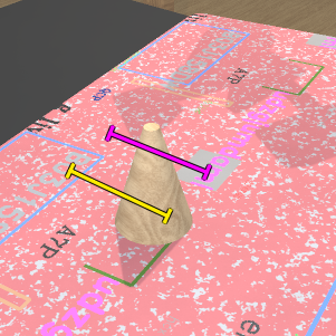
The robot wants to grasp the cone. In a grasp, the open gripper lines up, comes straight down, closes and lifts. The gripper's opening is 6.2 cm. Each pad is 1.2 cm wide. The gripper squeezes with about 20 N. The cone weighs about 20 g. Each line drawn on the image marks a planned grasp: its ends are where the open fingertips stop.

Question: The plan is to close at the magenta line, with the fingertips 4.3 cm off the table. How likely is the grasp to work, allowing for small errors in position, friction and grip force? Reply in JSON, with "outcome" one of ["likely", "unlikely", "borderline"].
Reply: {"outcome": "likely"}
